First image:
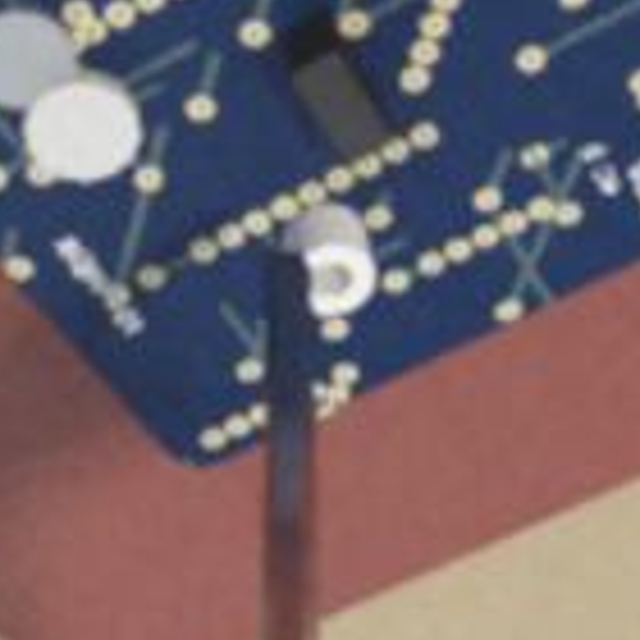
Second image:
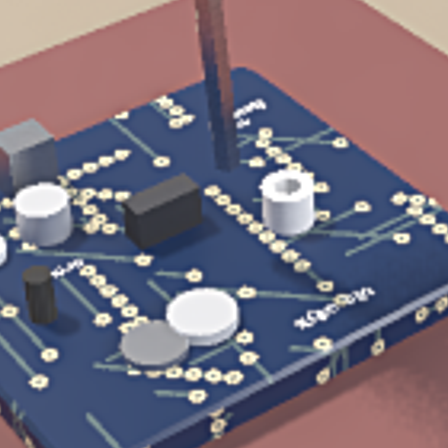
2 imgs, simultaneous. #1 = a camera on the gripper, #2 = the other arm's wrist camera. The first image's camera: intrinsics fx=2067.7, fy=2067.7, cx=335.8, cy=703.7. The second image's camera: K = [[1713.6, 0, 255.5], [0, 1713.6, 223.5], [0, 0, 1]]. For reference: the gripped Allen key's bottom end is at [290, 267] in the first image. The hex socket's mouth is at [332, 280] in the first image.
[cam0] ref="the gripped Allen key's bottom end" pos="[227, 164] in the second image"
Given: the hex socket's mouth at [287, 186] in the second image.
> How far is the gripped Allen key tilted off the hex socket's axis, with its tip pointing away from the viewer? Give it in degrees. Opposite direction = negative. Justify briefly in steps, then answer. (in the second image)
Tip at [227, 164]
20 mm back along its center line: [210, 21]
If it were straight, that would be at [217, 8]
The difference has a component of 11.0 px toward the viewer
At about 4.91 px/mm, that's 11.0 / 4.91 = 2.2 mm
Its rear end leans asin(2.2 / 20) = 6° that way, so its tip points away from the viewer
So: 6

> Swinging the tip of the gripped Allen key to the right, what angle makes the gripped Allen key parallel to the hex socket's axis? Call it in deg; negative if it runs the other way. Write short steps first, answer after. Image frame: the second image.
Tip at [227, 164]
20 mm back along its center line: [210, 21]
If it were straight, that would be at [217, 8]
The difference has a component of 7.4 px to the left
At about 9.61 px/mm, that's 7.4 / 9.61 = 0.8 mm
Its rear end leans asin(0.8 / 20) = 2° that way, so its tip points to the right
So: -2

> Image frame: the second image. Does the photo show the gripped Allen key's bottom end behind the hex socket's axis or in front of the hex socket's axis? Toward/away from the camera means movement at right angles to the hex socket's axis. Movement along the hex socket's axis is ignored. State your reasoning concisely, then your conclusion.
The second image: tip at [227, 164], hex socket at [287, 186]
The first image: tip at [290, 267], hex socket at [332, 280]
Let g be the gap along the axis, d the offset away from the second image's camera, and s the offset to the right in the second image
s ≈ -6.6 mm
In the second image it looks 2.8 mm out along the axis: 0.81 g + 0.59 d + 0.01 s = 2.8
In the first image it looks -2.6 mm across the axis (right is positive): 0.97 d - 0.24 s = -2.6
Solving: g = 6.7 mm, d = -4.3 mm
So: In front
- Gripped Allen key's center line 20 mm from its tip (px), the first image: [290, 465]
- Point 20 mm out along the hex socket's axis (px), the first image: [369, 474]
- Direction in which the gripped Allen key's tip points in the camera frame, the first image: [-0.02, -0.75, 0.66]
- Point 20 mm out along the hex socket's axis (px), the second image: [281, 38]
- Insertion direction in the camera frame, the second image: [0.05, 0.79, 0.61]
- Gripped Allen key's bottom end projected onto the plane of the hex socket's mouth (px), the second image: [231, 211]
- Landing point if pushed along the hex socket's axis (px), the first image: [279, 205]
